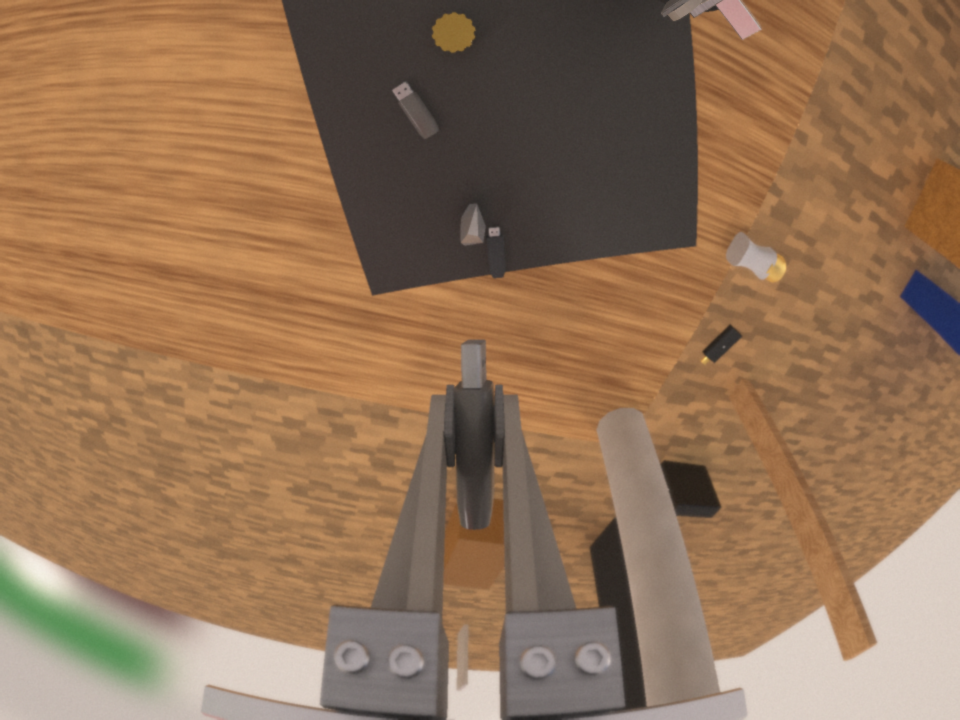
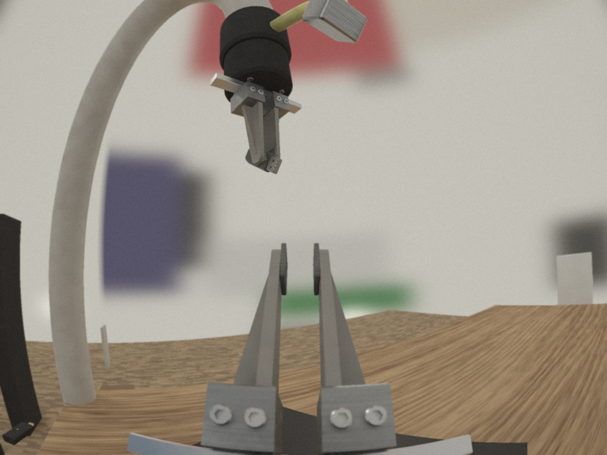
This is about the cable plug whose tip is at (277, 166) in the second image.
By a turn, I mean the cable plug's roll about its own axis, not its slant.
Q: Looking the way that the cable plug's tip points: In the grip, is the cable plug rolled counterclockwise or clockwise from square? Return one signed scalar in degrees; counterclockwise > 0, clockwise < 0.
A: 6
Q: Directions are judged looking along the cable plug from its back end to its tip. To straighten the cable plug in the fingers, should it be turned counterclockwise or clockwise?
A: clockwise
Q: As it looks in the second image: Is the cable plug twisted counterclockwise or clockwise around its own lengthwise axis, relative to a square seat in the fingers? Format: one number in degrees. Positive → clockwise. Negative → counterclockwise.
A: 6
